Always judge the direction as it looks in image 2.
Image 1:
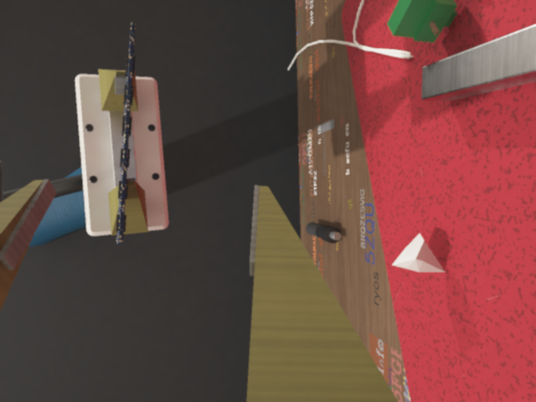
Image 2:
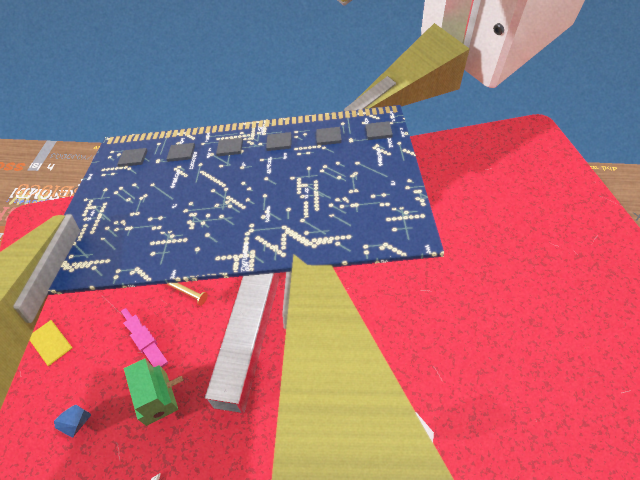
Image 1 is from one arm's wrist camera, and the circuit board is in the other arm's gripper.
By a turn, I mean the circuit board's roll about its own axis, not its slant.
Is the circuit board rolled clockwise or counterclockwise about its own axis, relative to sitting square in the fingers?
Counterclockwise
